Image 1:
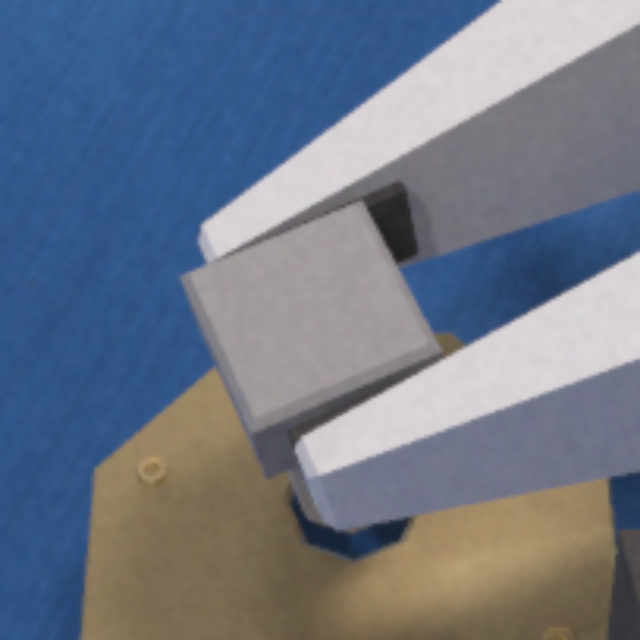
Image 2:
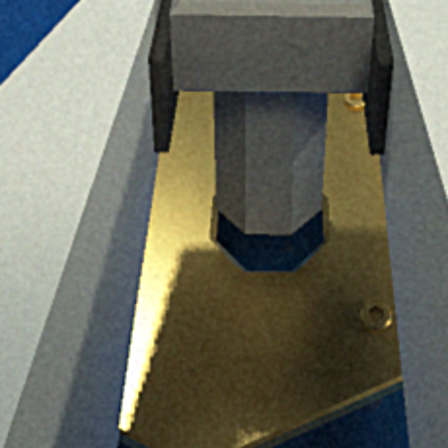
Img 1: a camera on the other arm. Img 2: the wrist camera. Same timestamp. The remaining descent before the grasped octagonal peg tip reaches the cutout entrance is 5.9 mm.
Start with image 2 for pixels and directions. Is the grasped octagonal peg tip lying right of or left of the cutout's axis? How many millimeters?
Left, 0.2 mm
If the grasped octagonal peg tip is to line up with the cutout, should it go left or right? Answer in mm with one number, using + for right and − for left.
0.2
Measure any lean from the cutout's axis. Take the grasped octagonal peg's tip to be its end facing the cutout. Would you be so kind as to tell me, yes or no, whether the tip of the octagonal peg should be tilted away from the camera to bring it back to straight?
Yes
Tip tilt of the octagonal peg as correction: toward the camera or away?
As correction, the tip should be tilted 4° away from the camera.
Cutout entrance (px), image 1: (353, 497)
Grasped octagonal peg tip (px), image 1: (351, 476)
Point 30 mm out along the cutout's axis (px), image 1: (339, 373)
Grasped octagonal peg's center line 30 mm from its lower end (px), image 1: (319, 354)
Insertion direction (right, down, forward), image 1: [0.06, 0.53, 0.85]
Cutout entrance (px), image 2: (270, 217)
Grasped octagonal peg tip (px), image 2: (269, 191)
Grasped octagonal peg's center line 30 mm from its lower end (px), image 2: (272, 19)
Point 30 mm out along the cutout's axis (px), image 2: (273, 66)
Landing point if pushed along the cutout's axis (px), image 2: (268, 217)
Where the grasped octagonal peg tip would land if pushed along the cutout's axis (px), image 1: (354, 499)
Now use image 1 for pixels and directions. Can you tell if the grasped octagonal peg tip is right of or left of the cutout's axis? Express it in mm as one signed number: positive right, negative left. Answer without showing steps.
0.1
